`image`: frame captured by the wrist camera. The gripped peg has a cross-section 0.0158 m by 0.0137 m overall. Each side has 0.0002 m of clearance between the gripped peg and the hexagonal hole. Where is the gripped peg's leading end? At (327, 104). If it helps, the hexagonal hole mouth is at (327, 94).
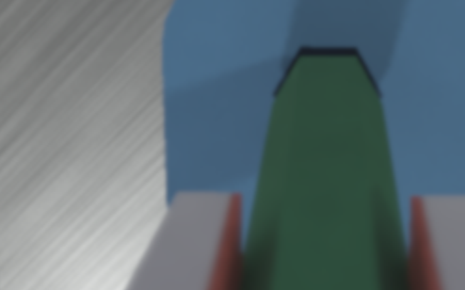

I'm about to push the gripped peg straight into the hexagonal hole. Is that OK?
Yes. It's lined up and straight, so slide it straight in.
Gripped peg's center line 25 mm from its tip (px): (326, 148)
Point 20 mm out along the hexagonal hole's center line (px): (327, 126)

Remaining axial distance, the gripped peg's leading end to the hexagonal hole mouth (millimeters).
Can't tell exactly from nearly end-on: about 3 to 24 mm. A look from the side would settle it.
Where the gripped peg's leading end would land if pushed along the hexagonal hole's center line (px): (327, 94)
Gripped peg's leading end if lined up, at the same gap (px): (327, 104)
